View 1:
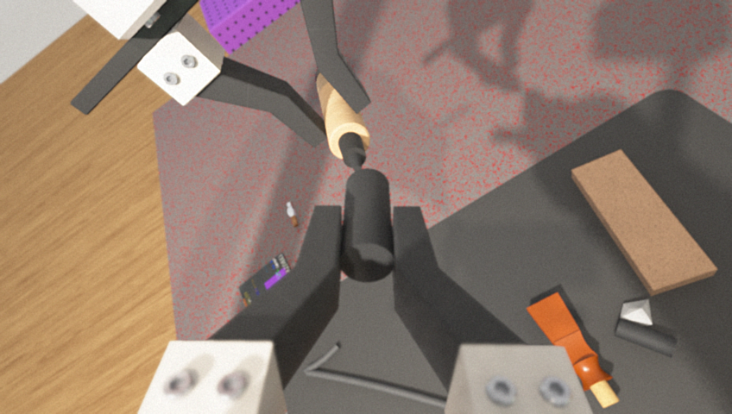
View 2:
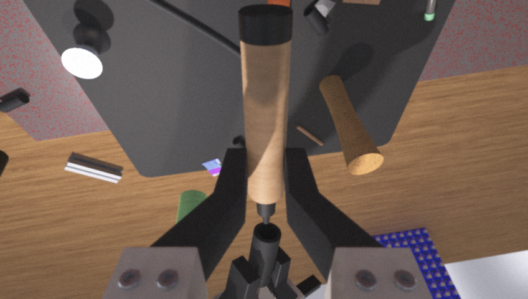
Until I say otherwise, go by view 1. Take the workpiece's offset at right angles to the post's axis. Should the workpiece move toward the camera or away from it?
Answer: toward

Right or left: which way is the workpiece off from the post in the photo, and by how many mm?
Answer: Right, 1.3 mm

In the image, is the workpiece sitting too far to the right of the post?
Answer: Yes

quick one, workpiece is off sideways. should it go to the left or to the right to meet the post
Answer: to the left

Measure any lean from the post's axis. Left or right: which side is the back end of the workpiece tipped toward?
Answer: Left
